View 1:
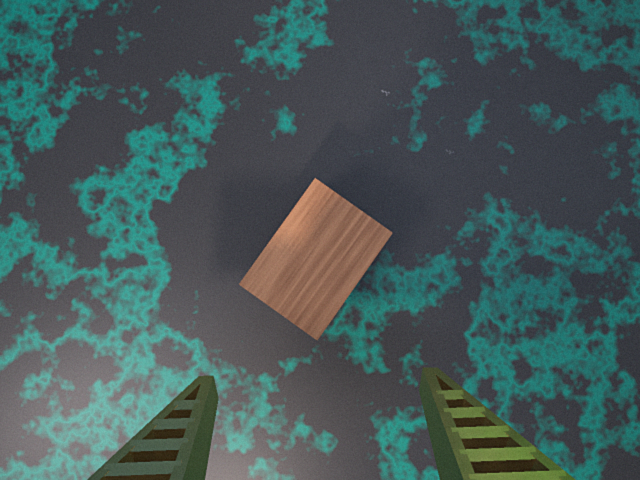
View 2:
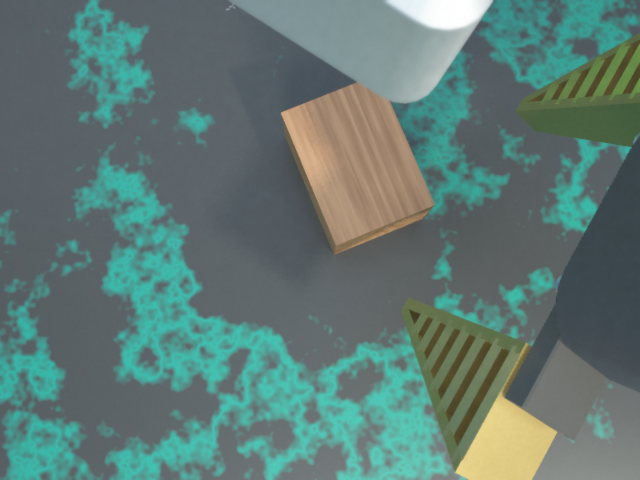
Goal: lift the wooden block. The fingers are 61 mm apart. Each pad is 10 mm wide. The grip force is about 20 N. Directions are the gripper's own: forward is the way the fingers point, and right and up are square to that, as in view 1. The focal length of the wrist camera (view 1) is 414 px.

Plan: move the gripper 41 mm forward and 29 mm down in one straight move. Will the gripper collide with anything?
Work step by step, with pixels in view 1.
Path of the gripper's tip: [318, 383] to [317, 347]
Height above the table: 44 mm to -6 mm
After 42 mm, a finger hits the table at [400, 358].
Answer: Yes

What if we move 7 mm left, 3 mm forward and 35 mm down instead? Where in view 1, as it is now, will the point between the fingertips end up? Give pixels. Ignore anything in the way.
[299, 443]
